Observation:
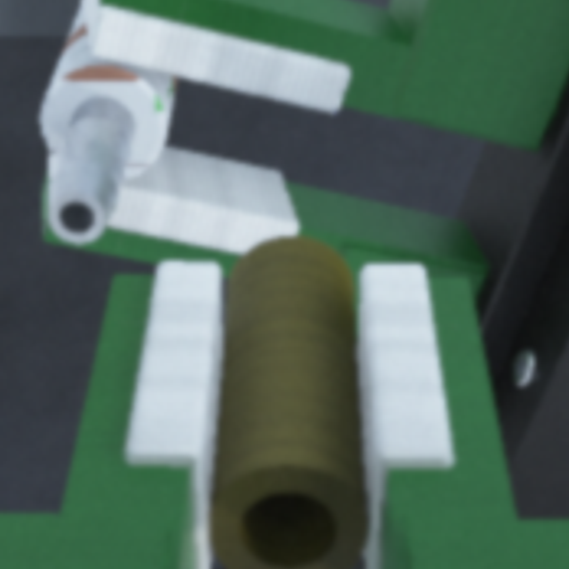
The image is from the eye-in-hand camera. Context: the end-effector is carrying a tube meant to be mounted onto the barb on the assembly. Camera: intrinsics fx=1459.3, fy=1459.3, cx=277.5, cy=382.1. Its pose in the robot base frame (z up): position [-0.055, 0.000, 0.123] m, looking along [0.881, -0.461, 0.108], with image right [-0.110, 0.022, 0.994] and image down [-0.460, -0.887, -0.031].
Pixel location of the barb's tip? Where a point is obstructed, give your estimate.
(77, 217)

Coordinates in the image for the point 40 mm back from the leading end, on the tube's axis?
(288, 519)

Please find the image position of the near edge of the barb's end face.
(79, 192)

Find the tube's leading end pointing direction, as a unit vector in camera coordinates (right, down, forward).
[0.01, -0.54, 0.84]

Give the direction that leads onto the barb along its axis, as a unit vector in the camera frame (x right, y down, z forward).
[0.01, -0.54, 0.84]

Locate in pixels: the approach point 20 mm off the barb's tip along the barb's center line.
(50, 310)

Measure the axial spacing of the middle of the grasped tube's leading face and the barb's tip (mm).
4 mm

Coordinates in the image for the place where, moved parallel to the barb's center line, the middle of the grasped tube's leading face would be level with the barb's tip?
(291, 274)

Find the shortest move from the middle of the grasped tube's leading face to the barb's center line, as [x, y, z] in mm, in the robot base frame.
[2.2, 6.3, -23.2]

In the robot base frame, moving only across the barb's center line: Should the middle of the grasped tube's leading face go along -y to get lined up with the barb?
no

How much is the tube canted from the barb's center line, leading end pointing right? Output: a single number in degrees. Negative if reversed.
0

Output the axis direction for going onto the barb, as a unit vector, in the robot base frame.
[0.99, 0.09, 0.12]

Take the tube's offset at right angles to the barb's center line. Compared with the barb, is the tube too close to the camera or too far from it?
Too far

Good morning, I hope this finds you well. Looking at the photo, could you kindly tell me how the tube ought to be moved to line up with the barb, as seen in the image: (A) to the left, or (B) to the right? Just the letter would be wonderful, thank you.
A

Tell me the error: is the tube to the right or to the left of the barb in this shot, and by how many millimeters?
To the right, 24 millimeters
